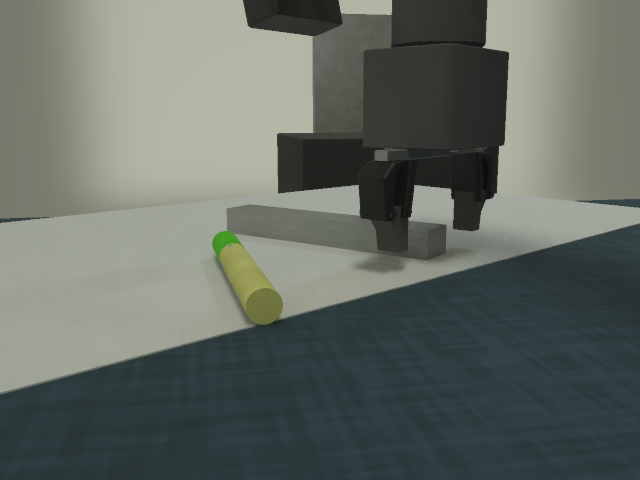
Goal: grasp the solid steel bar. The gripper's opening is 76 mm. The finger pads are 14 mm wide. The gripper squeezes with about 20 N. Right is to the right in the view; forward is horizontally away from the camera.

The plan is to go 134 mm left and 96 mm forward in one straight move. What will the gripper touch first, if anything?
Nothing
